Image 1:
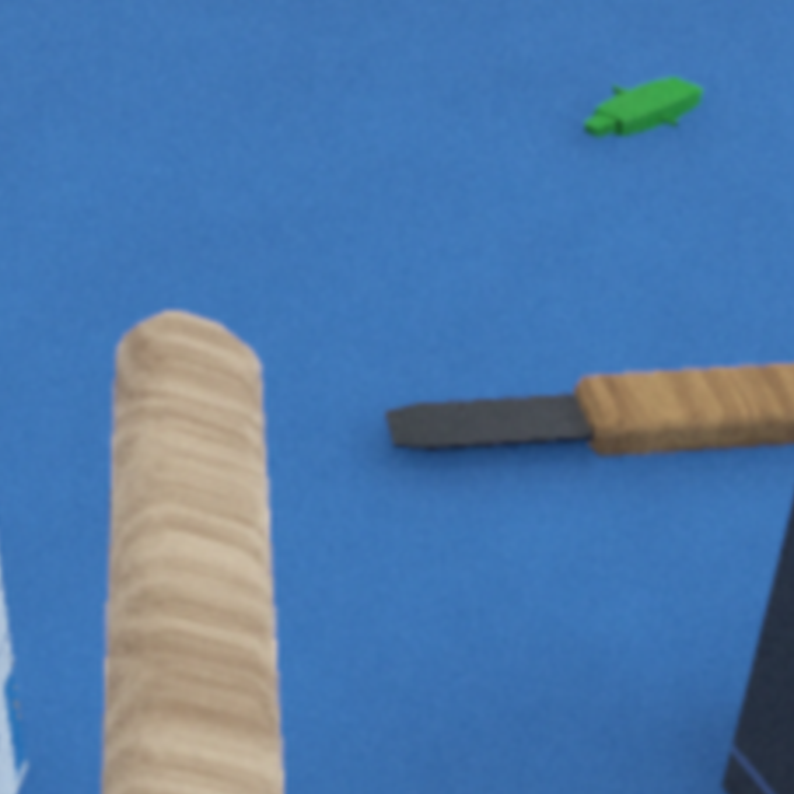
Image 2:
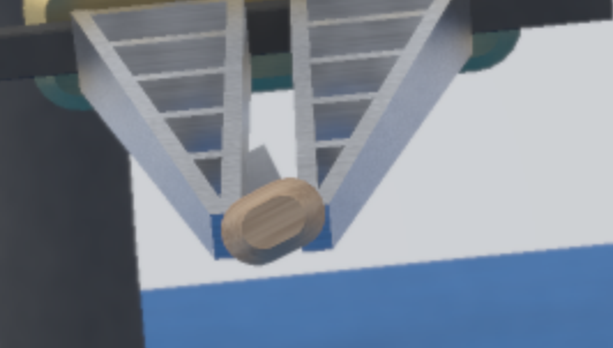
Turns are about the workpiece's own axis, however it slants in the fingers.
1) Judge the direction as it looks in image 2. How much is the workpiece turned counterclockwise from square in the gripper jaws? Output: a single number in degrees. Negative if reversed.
+22
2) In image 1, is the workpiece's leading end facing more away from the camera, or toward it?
away
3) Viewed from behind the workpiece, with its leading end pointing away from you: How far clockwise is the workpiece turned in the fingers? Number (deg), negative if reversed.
+22
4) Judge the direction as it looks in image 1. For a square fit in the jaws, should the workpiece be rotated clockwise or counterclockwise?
counterclockwise
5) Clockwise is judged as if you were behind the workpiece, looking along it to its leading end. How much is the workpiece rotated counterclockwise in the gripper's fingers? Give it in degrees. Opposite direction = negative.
-22
